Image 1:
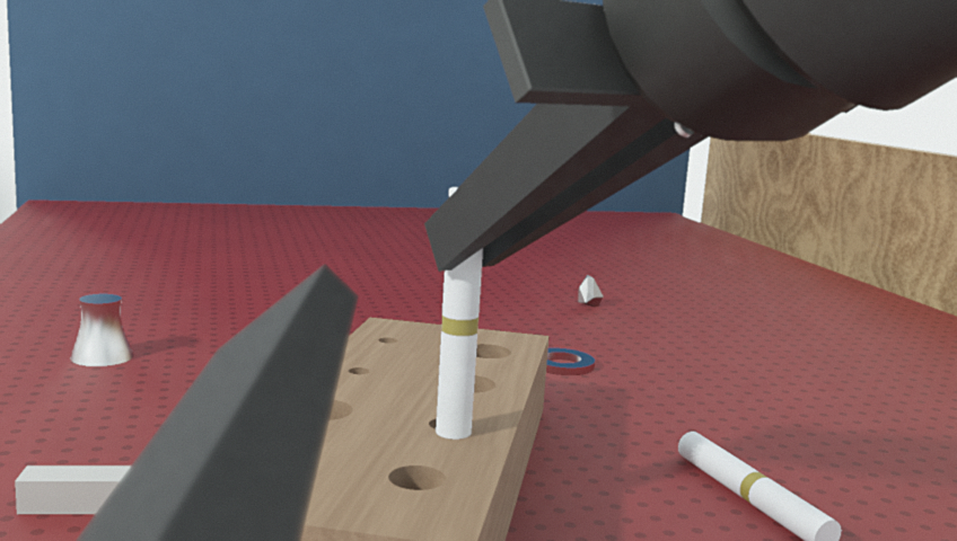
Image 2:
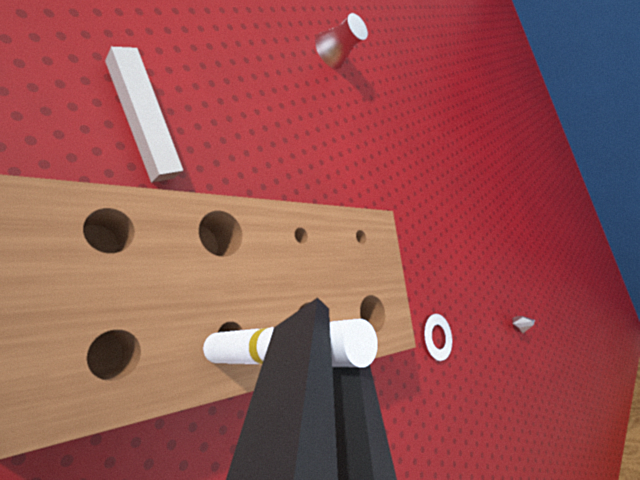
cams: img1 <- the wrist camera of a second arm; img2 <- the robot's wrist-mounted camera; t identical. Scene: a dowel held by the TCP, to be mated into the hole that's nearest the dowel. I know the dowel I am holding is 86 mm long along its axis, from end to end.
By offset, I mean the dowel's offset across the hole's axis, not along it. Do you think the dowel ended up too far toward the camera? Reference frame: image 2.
Yes
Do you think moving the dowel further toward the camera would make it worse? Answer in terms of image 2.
Yes
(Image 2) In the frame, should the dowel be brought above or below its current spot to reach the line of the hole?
Above
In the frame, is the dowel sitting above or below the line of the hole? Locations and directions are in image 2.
Below
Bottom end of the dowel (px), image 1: [453, 432]
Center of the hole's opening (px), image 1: [446, 424]
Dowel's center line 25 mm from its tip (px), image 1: [457, 364]
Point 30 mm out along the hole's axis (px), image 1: [451, 344]
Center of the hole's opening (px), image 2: [230, 336]
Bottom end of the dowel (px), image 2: [217, 347]
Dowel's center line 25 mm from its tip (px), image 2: [246, 346]
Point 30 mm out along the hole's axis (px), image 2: [267, 333]
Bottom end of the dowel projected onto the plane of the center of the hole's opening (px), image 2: [217, 347]
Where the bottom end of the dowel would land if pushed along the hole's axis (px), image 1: [453, 432]
